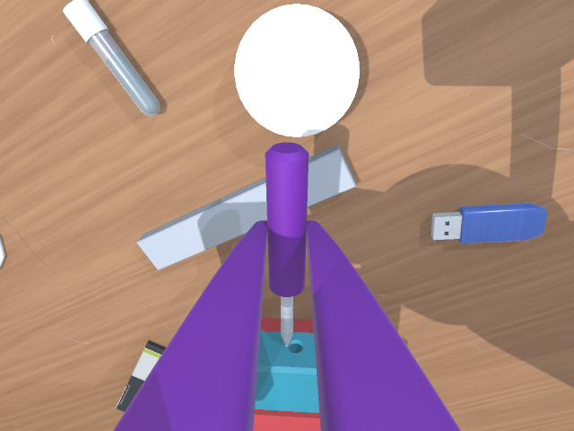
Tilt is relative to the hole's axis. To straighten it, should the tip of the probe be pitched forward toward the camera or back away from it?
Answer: The tip should be pitched forward toward the camera.

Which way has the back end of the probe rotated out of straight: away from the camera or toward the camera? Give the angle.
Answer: Toward the camera, 3°

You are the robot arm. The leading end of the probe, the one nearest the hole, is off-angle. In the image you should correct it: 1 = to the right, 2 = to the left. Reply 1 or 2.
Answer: 1

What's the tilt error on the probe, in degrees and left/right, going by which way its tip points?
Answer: 2° left

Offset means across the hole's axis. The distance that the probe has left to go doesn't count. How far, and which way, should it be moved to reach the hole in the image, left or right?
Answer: 4 mm right

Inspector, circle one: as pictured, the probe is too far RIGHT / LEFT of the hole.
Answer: Left
